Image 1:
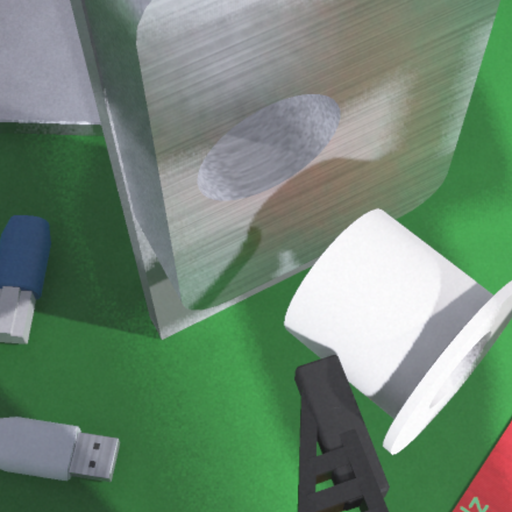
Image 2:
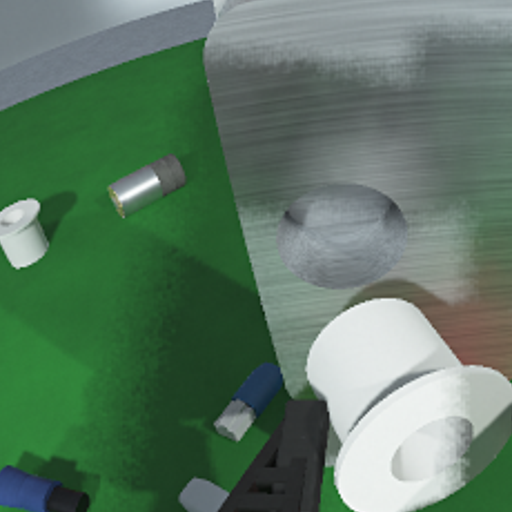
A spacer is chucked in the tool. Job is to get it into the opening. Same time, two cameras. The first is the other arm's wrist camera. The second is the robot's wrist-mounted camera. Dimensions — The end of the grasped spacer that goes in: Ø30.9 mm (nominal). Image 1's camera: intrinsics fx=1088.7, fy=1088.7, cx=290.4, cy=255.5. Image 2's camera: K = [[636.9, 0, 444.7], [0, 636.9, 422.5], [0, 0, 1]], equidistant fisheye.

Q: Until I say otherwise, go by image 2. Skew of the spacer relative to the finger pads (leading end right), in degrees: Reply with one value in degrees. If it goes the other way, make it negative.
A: -29
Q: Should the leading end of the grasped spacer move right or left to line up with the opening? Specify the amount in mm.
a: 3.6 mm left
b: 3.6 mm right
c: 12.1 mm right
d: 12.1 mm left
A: a
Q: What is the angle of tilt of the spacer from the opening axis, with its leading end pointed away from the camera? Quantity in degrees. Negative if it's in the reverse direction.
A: 2
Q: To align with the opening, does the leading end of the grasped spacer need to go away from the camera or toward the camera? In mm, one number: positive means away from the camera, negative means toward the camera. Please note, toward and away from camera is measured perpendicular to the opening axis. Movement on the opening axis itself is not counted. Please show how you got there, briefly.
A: Image 2: leading end at (368, 352), opening at (342, 239)
Image 1: leading end at (335, 270), opening at (270, 149)
Let g be the gap along the axis, d the offset away from image 2's camera, and s the offset to the right in image 2
s ≈ 3.6 mm
In image 2 it looks 26.8 mm out along the axis: 0.59 g + 0.81 d - 0.02 s = 26.8
In image 1 it looks 27.6 mm out along the axis: 0.89 g + 0.43 d + 0.14 s = 27.6
Solving: g = 22.2 mm, d = 17.0 mm
Answer: -17.0
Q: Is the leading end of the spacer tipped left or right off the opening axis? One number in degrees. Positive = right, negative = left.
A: -19
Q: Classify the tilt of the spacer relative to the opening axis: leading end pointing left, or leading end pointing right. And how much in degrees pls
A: 19° left
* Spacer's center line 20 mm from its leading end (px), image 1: (412, 332)
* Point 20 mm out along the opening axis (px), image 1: (320, 230)
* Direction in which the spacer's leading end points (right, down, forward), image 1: [-0.75, -0.60, 0.29]
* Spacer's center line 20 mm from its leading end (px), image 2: (406, 411)
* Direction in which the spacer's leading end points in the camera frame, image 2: [-0.48, -0.69, 0.54]
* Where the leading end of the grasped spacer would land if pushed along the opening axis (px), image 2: (361, 291)
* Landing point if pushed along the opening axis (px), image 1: (282, 185)
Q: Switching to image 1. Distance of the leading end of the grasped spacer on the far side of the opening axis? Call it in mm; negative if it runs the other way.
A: 17.3
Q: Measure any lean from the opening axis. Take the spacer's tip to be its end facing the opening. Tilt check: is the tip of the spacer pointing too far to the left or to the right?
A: left
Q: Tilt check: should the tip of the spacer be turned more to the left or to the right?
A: right
